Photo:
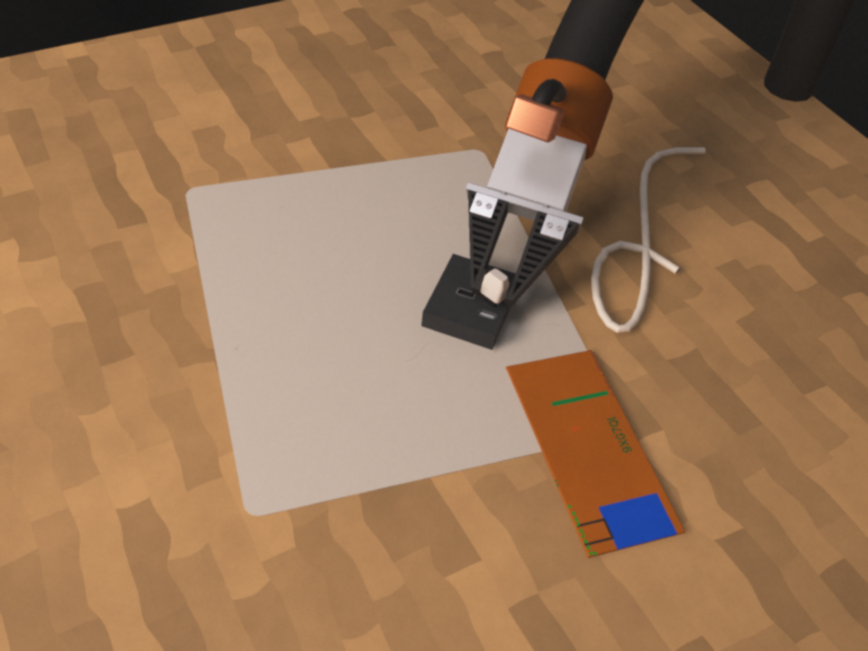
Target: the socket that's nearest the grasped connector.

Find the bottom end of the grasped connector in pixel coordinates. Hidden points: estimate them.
(489, 301)
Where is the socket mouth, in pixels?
(492, 302)
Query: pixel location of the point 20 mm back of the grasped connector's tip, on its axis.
(495, 284)
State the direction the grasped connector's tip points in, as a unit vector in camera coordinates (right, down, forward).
[-0.18, 0.64, 0.75]
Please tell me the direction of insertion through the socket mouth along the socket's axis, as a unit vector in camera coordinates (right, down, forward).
[-0.08, 0.64, 0.76]
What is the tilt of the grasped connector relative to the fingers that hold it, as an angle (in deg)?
60
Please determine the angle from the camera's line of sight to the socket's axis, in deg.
42
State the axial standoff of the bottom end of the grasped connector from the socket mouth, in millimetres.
2.2
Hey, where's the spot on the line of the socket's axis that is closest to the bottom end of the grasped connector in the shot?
(493, 300)
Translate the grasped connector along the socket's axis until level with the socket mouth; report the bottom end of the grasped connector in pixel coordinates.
(489, 303)
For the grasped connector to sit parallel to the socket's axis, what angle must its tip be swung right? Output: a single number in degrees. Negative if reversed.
+6
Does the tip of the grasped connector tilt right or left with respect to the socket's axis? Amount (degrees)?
6° left
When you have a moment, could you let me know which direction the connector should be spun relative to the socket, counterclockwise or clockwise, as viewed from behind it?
Counterclockwise
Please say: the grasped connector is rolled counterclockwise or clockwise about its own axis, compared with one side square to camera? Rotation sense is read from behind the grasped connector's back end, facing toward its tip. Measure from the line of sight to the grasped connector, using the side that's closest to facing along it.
Clockwise
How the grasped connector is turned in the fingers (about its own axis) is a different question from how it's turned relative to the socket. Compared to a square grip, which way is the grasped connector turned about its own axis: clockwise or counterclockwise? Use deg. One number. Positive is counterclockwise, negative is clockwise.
-19
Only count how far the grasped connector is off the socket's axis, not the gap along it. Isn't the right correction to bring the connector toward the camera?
No
